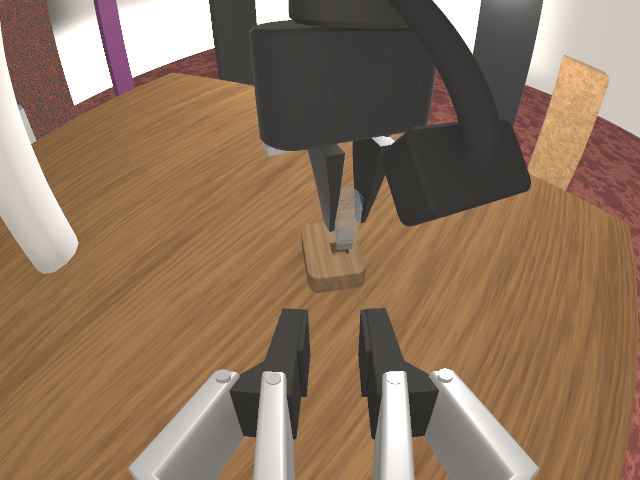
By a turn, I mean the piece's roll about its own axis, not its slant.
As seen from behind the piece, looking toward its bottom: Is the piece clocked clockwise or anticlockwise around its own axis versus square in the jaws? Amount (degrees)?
clockwise, 14.9 degrees
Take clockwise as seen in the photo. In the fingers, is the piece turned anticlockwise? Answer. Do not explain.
no
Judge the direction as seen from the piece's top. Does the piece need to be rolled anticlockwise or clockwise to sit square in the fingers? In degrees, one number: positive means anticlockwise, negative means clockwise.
14.9
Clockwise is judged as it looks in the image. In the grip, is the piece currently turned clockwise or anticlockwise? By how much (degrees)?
clockwise, 14.9 degrees
